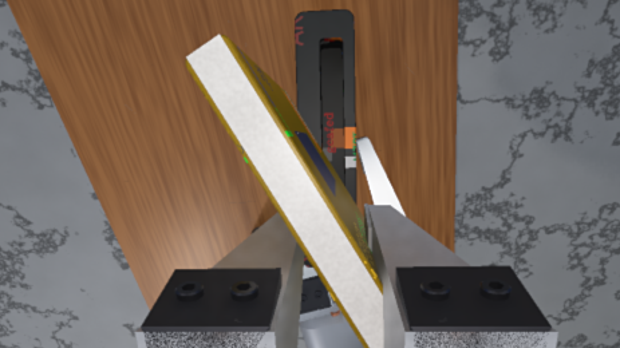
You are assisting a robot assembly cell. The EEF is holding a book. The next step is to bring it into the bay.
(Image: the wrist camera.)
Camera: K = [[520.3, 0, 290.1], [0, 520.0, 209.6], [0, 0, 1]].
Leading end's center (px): (331, 186)
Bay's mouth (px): (332, 135)
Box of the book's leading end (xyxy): [265, 90, 395, 280]
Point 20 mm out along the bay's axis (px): (332, 135)
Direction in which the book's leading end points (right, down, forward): [0.08, -0.14, 0.99]
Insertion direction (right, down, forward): [0.08, -0.14, 0.99]
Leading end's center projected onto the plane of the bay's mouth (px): (331, 180)

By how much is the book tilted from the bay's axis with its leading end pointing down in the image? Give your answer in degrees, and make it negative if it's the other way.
0

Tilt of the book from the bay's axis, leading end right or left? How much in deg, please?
0°

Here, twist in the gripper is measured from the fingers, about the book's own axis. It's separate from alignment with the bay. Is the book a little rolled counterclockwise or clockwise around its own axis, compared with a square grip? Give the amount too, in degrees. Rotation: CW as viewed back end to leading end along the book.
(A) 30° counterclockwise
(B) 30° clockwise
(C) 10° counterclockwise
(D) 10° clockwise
A

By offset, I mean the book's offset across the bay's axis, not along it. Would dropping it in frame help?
No

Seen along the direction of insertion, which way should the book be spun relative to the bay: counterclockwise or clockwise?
It should be spun clockwise.

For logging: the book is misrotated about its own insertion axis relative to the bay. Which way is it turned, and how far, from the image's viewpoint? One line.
counterclockwise 30 degrees
